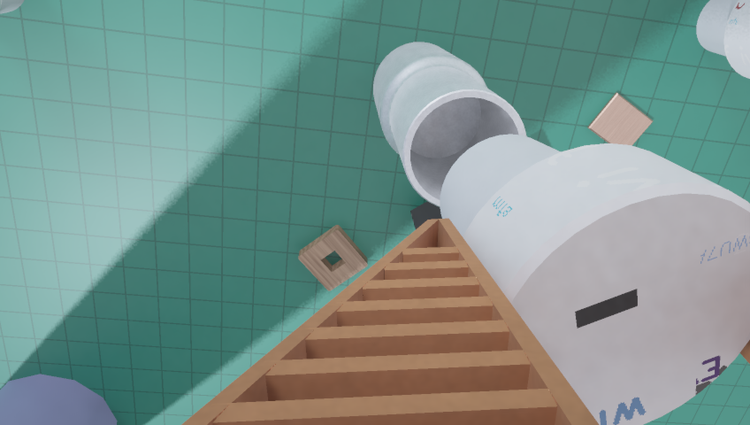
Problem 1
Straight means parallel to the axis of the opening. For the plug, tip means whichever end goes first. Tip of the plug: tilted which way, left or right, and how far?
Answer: 8° to the left
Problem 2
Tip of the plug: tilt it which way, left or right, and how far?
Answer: 8° to the right
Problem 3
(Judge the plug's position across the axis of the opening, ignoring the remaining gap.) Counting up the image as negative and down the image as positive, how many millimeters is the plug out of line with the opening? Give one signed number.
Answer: -1.0 mm
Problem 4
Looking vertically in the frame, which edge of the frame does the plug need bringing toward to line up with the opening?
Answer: The bottom edge
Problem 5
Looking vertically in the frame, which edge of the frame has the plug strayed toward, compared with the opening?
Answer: The top edge
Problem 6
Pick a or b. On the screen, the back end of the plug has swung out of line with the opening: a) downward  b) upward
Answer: a
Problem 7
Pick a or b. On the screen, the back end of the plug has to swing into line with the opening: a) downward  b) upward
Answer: b
